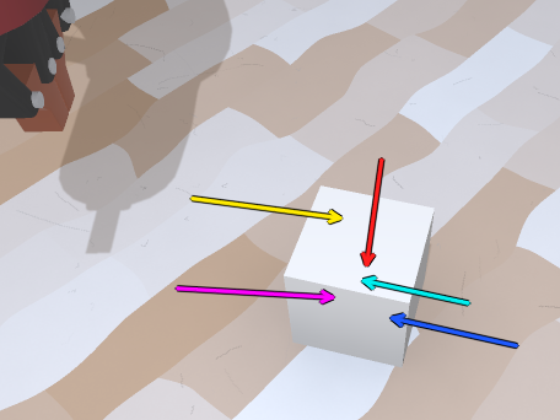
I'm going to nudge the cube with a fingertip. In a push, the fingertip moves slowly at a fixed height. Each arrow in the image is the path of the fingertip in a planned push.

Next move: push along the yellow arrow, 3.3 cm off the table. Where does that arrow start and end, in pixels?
From (192, 198) to (339, 218)

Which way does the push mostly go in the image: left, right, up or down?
right

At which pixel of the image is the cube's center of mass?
(361, 277)

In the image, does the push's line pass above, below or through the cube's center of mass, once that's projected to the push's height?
Above it

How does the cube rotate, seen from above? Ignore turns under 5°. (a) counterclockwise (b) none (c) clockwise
c
